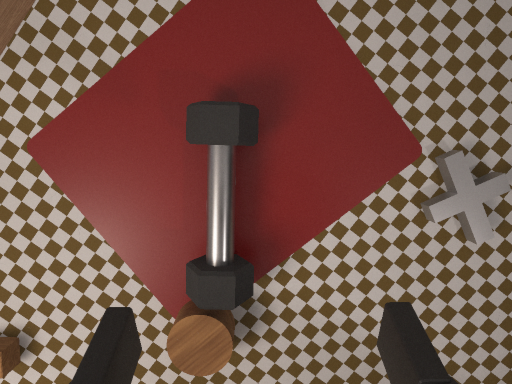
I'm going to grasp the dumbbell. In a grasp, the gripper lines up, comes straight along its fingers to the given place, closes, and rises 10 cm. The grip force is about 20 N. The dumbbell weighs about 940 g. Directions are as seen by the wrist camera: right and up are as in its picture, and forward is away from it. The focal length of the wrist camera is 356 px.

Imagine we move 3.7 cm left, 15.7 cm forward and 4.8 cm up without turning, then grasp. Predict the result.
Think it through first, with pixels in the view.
Open fingertips: (155, 198) and (270, 196)
Their height above the table: 2.6 cm
Way in: clear.
The fingers overlap it by 1.6 cm from their tips.
Width at the pads: 2.3 cm
Once gripped, the pads press on it head-on.
Weight: about 940 g
Center of mass: (221, 204)
The pads can hold that.
Answer: It's held firmly, and lifts cleanly.
